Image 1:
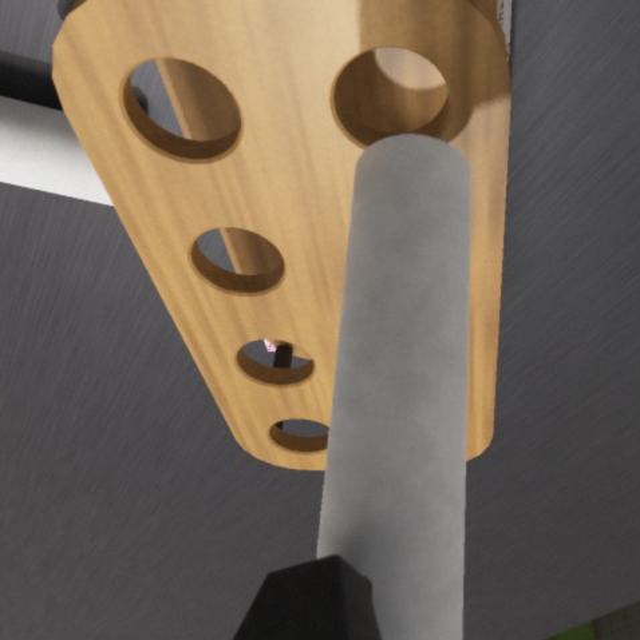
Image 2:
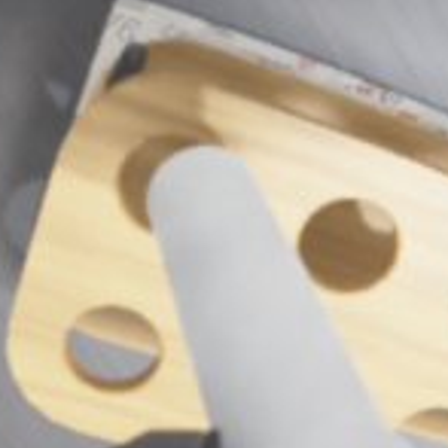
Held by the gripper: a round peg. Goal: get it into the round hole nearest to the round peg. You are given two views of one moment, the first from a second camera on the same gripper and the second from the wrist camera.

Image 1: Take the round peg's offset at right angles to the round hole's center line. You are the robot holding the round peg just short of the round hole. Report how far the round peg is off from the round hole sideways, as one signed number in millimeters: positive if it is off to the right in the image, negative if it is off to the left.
+3.5 mm
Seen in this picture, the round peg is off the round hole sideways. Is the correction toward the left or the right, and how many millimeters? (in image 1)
Toward the left, 3.5 mm
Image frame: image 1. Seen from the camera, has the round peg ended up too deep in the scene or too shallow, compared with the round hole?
Too deep
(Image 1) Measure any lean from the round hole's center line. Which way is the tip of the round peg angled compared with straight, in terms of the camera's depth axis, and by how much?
Toward the camera, 11°
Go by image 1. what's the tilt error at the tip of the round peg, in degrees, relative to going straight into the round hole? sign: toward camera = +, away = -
+11°
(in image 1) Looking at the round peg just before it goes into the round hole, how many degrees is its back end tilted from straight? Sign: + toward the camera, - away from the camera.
-11°
